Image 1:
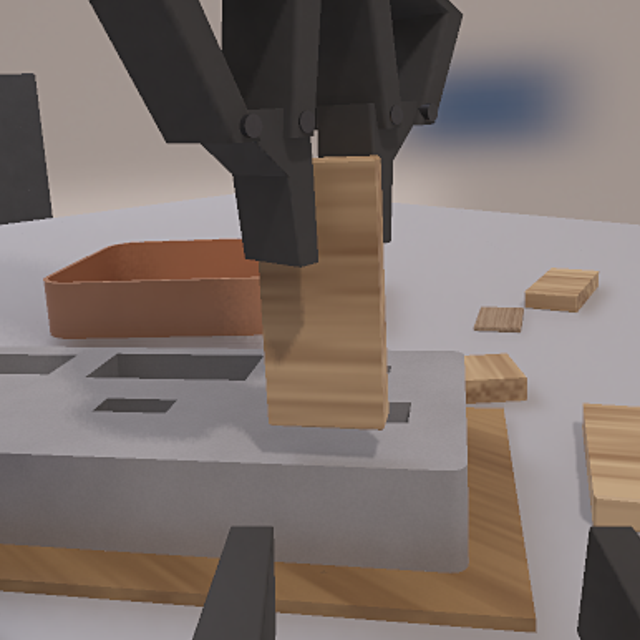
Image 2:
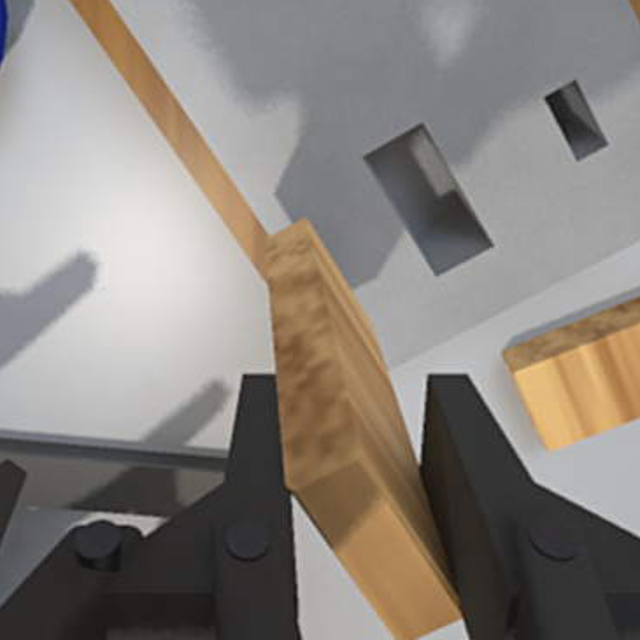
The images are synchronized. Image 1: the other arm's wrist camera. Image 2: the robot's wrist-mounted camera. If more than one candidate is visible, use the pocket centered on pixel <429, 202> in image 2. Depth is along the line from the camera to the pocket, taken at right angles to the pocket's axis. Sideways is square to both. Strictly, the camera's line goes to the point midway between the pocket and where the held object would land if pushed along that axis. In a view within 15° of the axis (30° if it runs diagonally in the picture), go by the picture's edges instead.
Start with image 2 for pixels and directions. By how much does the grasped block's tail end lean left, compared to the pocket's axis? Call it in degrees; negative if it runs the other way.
-1
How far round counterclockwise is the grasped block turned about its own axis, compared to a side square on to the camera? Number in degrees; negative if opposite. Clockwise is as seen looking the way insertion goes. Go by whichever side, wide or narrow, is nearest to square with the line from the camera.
17
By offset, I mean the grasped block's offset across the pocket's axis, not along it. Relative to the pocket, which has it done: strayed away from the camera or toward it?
away
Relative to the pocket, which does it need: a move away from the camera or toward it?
toward
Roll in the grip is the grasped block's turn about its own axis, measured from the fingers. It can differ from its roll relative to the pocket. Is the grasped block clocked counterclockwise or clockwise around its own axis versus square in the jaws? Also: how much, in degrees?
30 degrees counterclockwise
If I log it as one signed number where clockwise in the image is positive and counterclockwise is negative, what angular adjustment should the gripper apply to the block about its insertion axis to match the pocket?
-2°
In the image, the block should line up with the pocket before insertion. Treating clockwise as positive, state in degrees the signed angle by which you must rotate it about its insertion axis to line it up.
-2°
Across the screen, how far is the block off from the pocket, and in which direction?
27.5 mm to the left
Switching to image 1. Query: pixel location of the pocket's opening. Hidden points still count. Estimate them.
(351, 411)
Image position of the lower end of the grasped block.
(329, 421)
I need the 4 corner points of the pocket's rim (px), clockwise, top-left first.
(300, 399), (411, 402), (408, 423), (289, 419)
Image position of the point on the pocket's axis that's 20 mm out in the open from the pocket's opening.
(348, 344)
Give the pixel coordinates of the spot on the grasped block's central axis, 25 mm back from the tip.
(324, 324)
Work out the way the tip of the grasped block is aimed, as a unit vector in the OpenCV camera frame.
[0.05, 0.98, 0.18]
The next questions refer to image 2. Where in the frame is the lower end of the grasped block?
(319, 281)
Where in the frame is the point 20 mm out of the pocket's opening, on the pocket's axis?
(456, 245)
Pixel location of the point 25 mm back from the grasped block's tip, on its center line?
(335, 353)
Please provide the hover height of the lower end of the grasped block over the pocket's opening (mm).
9.3
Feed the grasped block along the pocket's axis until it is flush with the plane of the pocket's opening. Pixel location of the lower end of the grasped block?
(314, 259)
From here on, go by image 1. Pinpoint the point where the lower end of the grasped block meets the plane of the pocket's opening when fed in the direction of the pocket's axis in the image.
(331, 455)
